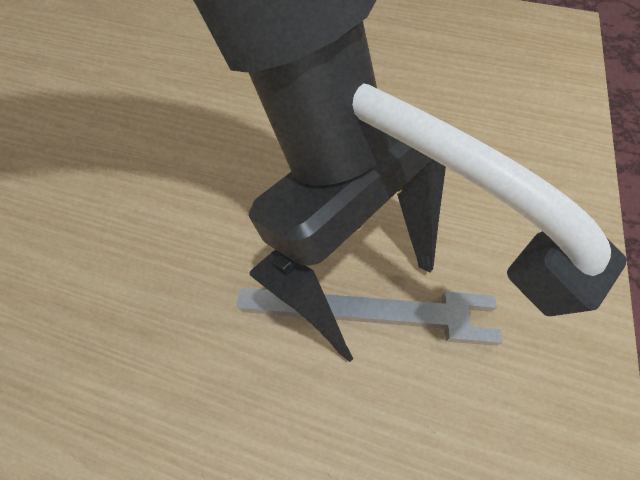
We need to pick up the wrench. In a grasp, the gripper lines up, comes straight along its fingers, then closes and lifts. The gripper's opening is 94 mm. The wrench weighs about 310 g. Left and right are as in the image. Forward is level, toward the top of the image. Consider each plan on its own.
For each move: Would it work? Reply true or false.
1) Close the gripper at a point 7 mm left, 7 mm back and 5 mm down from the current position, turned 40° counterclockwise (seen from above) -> true
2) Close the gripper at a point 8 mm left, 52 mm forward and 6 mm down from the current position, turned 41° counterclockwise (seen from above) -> false
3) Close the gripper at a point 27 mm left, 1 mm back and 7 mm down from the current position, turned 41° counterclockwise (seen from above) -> true
